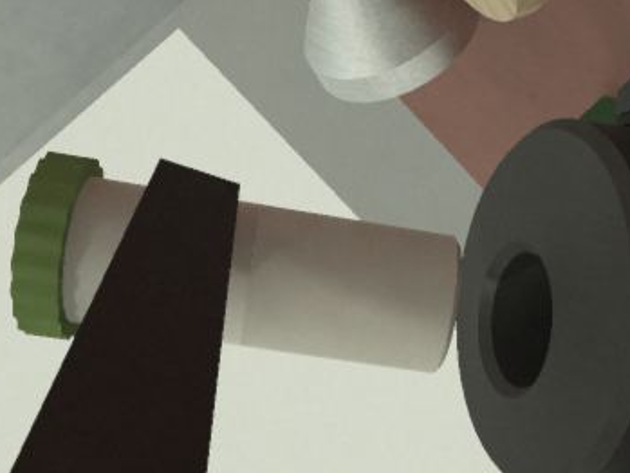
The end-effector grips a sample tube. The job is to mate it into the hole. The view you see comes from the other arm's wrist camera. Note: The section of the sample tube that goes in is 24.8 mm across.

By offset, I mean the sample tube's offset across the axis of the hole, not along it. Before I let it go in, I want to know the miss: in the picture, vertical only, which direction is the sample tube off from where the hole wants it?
Up
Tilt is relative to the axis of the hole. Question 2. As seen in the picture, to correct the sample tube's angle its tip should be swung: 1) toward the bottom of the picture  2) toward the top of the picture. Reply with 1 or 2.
2
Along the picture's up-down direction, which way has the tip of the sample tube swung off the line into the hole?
Downward
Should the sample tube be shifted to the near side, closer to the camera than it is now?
No
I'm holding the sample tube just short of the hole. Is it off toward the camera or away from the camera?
It's off toward the camera.
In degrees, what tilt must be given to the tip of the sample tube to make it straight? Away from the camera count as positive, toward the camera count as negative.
+15°
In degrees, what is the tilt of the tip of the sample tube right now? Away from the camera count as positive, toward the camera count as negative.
-15°
